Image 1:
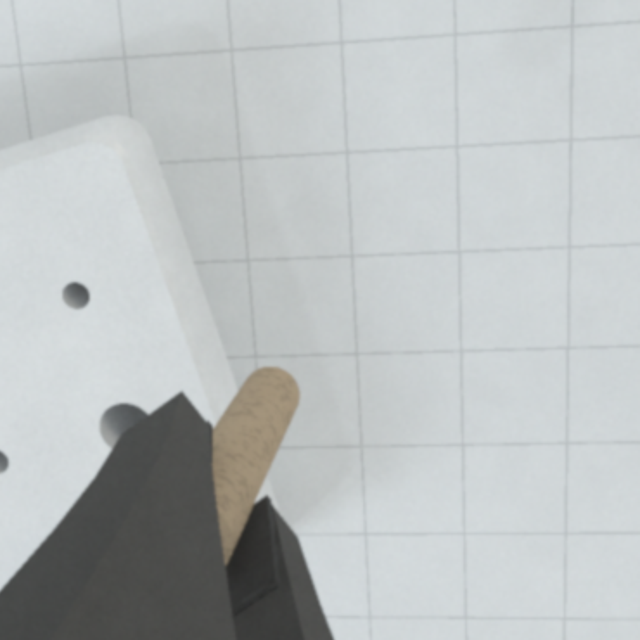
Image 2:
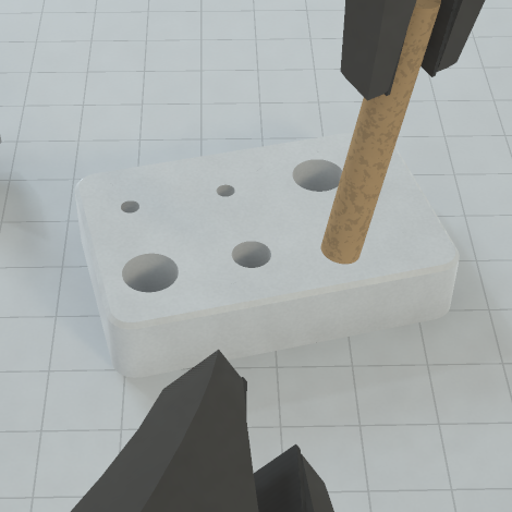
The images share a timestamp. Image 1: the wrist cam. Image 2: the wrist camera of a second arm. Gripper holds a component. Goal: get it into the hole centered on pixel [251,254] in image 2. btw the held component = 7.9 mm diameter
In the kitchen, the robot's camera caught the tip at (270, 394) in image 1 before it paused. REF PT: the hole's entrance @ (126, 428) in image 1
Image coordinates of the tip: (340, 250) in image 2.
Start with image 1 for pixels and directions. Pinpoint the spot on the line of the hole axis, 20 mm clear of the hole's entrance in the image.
(98, 485)
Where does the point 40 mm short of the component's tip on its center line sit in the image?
(220, 486)
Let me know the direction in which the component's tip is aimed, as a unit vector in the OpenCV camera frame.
[0.18, -0.19, 0.97]
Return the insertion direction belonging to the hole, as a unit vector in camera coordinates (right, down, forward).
[0.15, -0.34, 0.93]
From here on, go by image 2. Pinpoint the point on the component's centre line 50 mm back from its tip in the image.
(408, 28)
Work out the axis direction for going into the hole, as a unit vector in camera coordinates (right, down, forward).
[0.00, 0.71, 0.70]
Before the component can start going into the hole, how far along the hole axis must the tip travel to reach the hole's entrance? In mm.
26 mm
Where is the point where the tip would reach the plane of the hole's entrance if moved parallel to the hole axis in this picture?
(332, 340)
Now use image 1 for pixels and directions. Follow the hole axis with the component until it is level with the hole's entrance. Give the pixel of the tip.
(287, 328)
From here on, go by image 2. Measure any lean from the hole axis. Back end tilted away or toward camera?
away
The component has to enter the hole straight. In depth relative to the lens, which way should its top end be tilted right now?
Toward the lens
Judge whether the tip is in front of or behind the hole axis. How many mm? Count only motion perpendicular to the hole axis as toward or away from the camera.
in front, 26 mm
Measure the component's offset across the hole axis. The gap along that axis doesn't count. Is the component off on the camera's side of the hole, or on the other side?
the camera's side
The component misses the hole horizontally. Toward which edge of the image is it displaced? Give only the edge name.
right
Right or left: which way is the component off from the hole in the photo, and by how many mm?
Right, 19 mm
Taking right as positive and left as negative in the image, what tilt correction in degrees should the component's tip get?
9°
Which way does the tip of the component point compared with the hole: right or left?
Left
